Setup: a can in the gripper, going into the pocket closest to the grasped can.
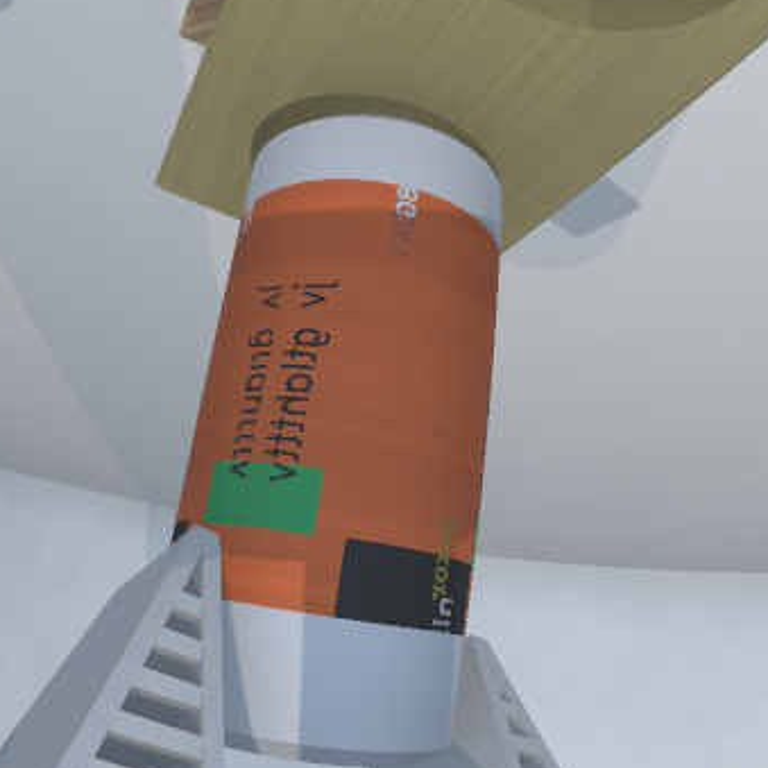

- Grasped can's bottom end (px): (378, 180)
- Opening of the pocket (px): (373, 180)
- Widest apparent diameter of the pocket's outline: 256 px
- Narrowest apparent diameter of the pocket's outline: 147 px
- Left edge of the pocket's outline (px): (249, 151)
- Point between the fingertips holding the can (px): (308, 623)
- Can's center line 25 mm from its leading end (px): (354, 346)
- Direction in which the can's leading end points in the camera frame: [0.16, -0.86, 0.48]
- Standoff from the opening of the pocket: 3 mm
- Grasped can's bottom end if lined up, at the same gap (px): (369, 195)
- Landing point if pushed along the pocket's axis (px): (382, 164)
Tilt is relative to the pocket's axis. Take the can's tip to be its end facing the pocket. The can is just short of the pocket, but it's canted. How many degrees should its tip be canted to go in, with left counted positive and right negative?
-4°
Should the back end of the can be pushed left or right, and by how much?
Left, 4°
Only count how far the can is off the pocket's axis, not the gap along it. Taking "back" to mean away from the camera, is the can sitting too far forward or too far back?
too far forward
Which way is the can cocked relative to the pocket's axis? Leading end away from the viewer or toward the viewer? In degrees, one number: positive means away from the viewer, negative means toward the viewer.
-2
